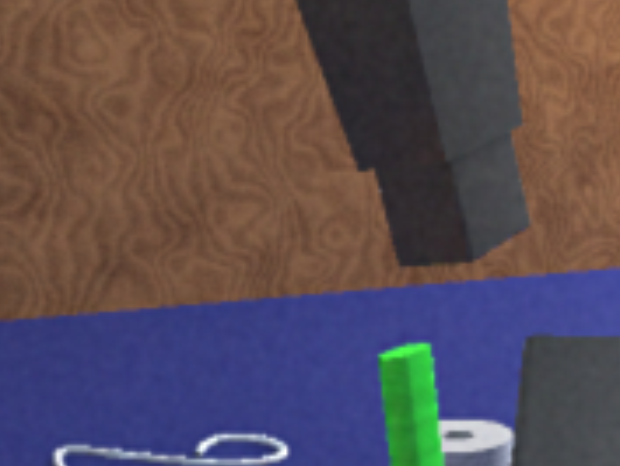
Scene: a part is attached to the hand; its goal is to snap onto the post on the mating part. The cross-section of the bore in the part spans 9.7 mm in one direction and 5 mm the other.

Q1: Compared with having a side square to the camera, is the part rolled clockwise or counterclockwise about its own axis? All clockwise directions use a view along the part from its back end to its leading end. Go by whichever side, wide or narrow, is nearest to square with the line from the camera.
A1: clockwise

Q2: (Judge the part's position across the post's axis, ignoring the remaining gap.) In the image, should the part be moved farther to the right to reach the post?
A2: No

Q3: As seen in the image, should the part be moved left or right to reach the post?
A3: Left

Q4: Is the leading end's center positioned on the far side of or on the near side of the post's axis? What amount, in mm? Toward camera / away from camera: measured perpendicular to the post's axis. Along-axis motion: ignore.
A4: Unclear from this view: somewhere between 6.0 mm to the near side and 5.0 mm to the far side. A closer look or another angle would help.

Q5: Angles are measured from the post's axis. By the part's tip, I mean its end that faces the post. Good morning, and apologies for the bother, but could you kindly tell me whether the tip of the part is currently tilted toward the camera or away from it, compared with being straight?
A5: Away

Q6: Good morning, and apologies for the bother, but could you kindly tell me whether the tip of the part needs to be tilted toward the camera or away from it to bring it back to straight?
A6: Toward

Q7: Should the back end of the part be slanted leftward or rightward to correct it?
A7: It should be slanted rightward.

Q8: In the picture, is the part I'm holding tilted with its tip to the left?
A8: No
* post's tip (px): (404, 351)
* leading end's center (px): (466, 246)
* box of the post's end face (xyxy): [378, 344, 430, 358]
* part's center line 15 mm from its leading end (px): (440, 135)
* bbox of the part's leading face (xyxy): [396, 224, 533, 268]
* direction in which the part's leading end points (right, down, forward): [0.19, 0.93, 0.32]
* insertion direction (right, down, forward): [0.08, 0.98, 0.18]
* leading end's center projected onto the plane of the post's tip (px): (476, 341)
